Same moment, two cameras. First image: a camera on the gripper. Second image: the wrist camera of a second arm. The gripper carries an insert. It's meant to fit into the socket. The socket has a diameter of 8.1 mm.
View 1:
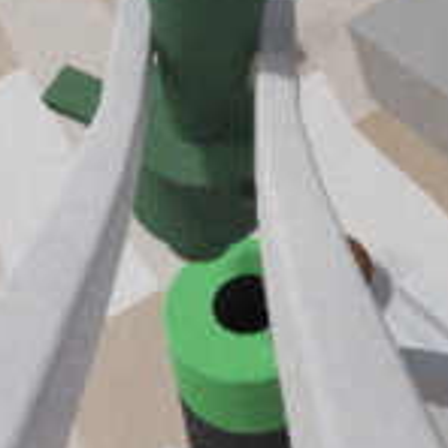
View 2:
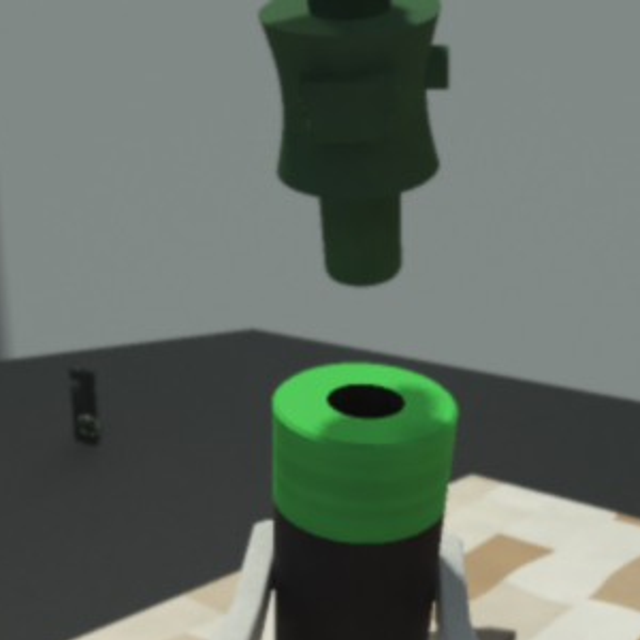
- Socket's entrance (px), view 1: [247, 304]
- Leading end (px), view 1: [199, 232]
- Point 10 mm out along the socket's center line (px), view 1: [241, 250]
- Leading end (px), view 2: [363, 268]
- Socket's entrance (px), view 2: [365, 400]
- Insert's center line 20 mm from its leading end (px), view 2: [351, 46]
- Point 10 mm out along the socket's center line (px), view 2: [371, 306]
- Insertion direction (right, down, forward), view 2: [-0.07, 0.83, 0.55]
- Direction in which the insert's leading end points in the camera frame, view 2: [0.03, 0.73, 0.69]
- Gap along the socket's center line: 12.3 mm
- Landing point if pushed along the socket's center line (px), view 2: [357, 382]
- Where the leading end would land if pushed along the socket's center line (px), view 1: [210, 299]

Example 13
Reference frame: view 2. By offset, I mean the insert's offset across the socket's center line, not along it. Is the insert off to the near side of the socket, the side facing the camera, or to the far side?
far

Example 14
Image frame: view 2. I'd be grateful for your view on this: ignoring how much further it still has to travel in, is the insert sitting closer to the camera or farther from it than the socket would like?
farther

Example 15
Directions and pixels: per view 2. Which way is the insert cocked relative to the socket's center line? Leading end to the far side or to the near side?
Far side

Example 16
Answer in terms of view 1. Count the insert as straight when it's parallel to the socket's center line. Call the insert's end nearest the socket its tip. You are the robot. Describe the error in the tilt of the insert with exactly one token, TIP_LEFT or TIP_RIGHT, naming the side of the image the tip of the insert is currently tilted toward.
TIP_LEFT

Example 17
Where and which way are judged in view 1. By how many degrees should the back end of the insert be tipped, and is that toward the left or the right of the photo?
5°, toward the left.
